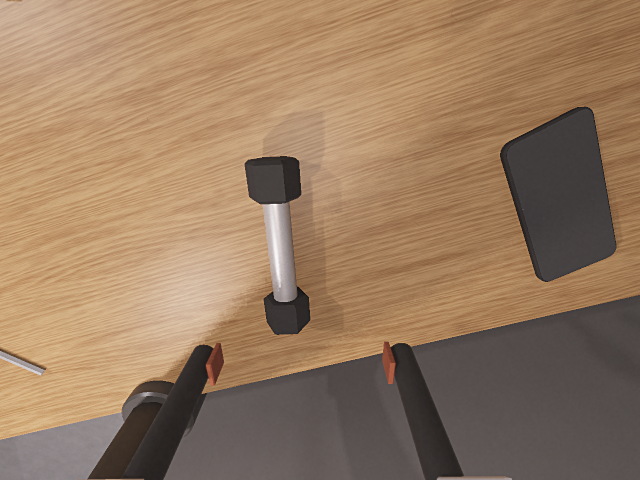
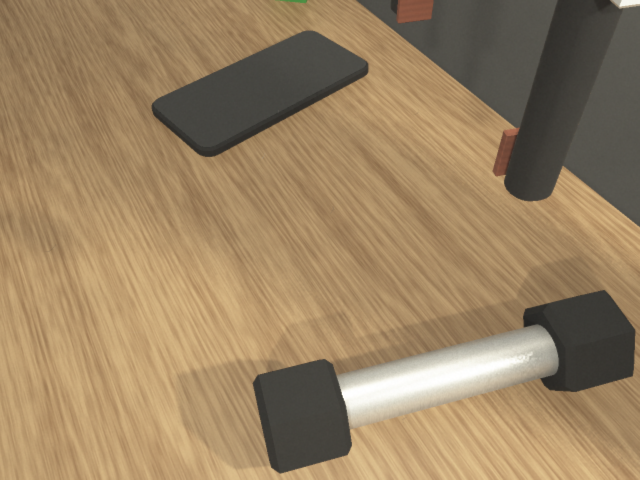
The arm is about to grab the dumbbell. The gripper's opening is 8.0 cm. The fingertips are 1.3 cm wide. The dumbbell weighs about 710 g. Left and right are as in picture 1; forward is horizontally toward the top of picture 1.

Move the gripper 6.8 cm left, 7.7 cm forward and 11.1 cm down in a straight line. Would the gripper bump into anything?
No.
